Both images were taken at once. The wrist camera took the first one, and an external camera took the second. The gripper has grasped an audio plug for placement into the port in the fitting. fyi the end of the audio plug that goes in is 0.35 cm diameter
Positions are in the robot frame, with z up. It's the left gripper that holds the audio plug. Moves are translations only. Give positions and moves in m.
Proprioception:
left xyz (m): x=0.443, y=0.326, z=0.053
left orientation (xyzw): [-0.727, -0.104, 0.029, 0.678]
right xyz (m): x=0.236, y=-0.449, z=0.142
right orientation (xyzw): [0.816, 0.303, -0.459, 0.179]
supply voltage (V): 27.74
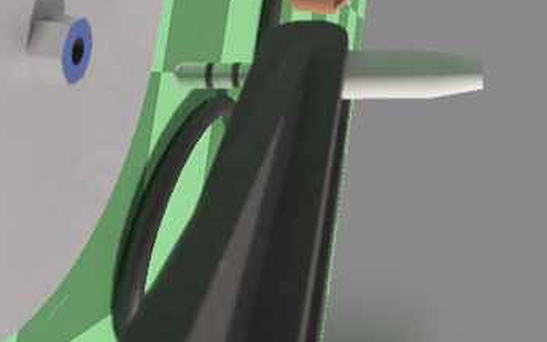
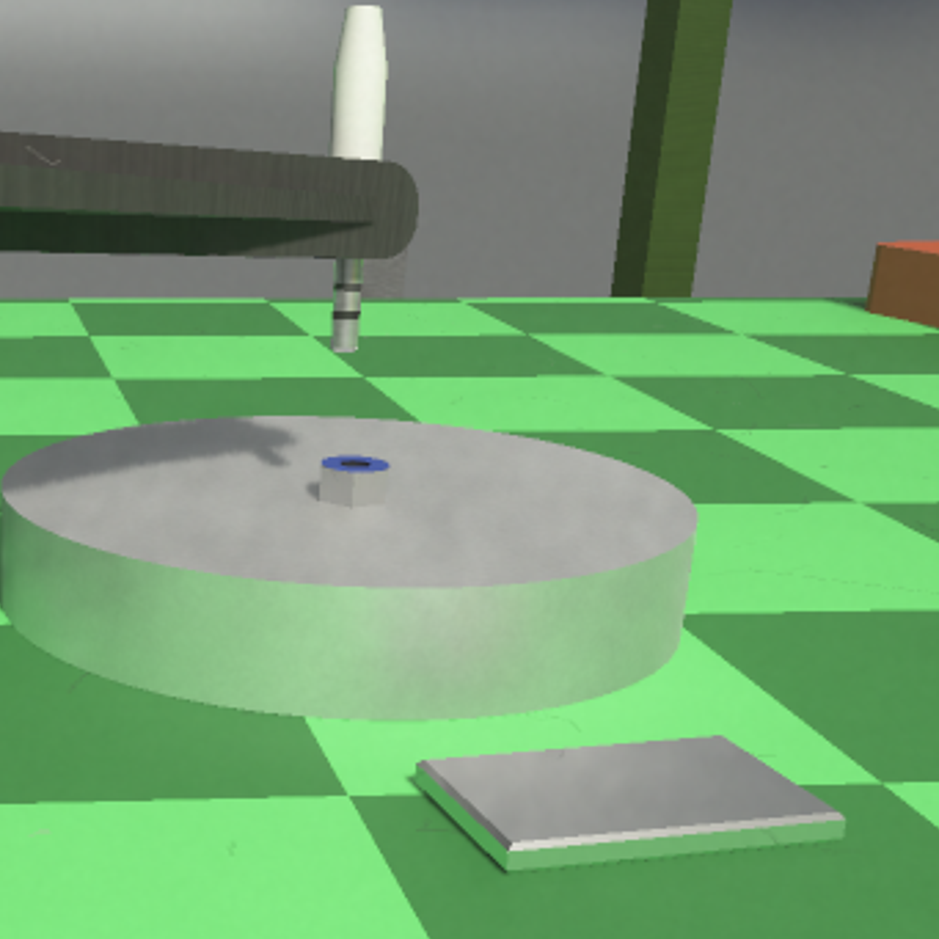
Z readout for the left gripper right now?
0.053 m
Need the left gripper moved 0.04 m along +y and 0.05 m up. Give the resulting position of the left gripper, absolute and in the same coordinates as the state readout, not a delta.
x=0.443, y=0.366, z=0.103
